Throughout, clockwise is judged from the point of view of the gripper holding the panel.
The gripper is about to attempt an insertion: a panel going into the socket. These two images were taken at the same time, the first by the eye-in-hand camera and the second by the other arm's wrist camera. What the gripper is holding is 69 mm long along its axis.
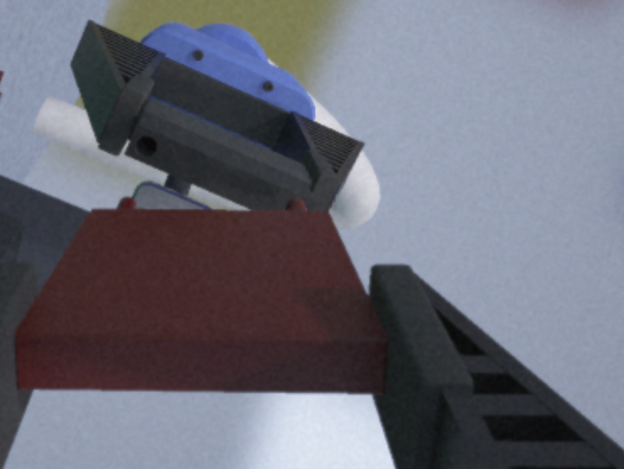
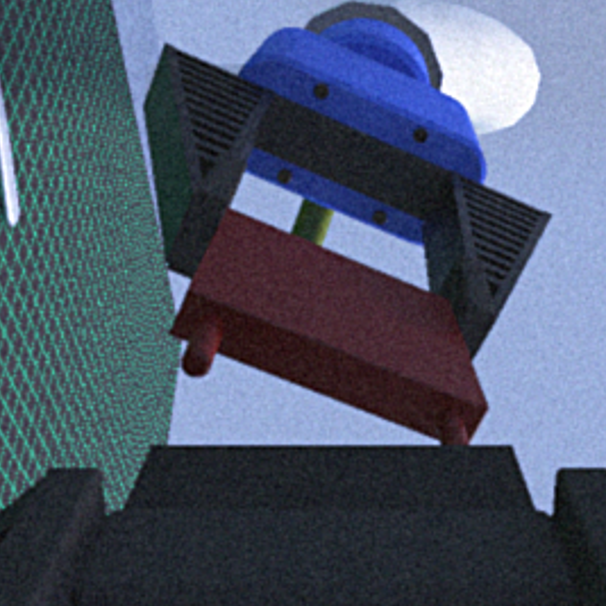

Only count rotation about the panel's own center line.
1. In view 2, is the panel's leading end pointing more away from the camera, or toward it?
toward
